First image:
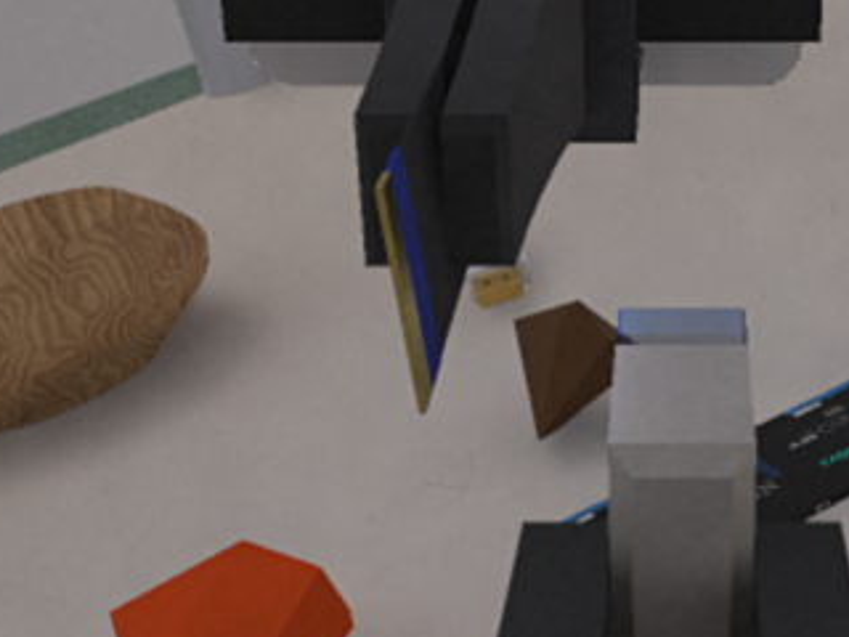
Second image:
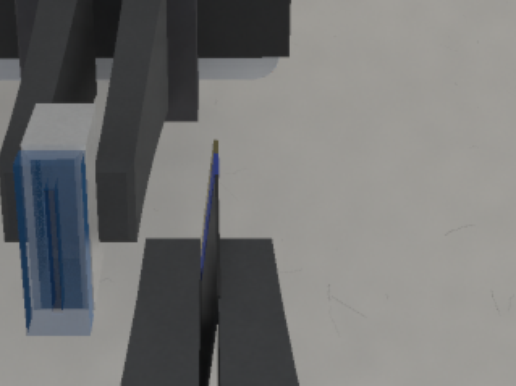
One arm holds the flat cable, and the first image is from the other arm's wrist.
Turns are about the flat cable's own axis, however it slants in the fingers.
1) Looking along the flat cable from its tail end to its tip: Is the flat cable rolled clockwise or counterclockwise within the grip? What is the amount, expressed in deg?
clockwise, 6°

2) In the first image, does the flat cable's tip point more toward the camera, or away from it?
toward
